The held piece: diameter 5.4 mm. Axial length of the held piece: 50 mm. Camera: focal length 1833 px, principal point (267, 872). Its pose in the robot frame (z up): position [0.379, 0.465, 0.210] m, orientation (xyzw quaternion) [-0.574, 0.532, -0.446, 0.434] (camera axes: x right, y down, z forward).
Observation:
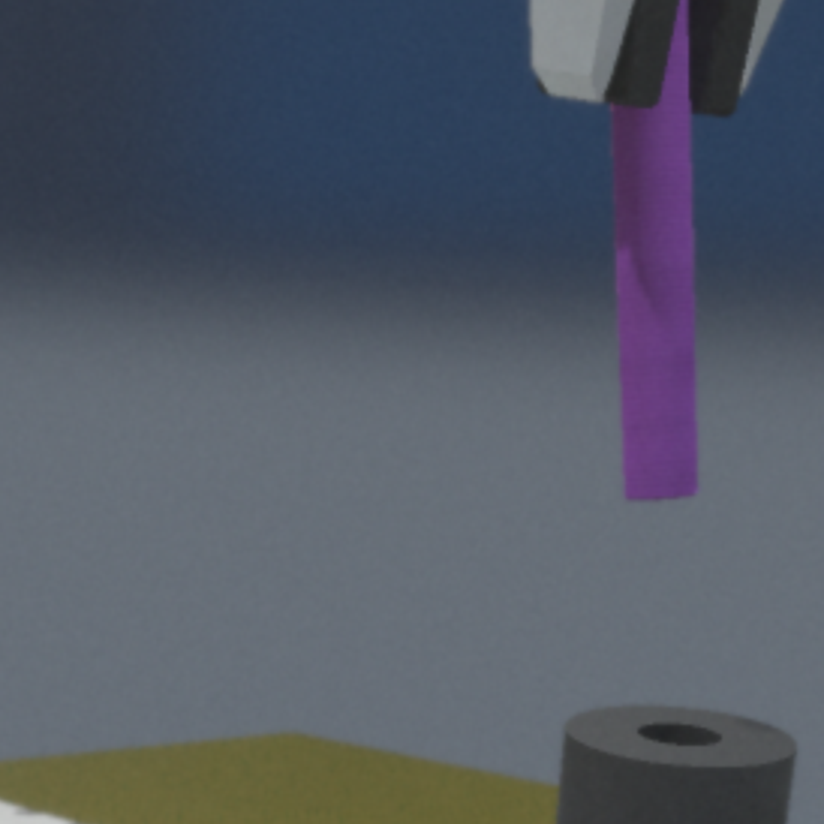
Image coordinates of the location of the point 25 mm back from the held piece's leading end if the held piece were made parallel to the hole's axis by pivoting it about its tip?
(699, 135)
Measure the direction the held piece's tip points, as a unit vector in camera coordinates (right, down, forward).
[0.08, 0.97, 0.24]
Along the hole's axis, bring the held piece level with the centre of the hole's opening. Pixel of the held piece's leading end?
(637, 723)
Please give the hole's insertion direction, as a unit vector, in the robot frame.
[0.12, -0.01, -0.99]
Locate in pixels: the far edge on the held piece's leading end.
(662, 495)
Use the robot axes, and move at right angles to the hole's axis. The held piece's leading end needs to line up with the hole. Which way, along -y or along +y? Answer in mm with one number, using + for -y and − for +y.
2.8
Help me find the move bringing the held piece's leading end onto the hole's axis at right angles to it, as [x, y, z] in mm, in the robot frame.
[-2.9, -2.8, -0.3]
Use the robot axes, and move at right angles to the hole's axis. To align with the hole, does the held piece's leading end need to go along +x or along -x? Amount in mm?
-x, 2.9 mm
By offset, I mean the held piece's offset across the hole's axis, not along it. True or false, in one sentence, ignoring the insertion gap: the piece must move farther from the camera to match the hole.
False, it must not move farther from the camera.
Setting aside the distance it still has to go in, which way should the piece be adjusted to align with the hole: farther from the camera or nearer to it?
Nearer
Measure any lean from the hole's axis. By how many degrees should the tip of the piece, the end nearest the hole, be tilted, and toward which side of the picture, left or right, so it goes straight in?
8° to the left
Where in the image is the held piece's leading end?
(661, 497)
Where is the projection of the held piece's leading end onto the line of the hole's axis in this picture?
(705, 505)
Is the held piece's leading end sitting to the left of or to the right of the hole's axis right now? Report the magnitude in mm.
left, 3.2 mm
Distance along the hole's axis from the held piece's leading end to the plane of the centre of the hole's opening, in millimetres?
17.3 mm
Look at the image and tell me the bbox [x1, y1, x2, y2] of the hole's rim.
[637, 723, 722, 745]
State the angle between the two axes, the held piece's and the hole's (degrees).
9°
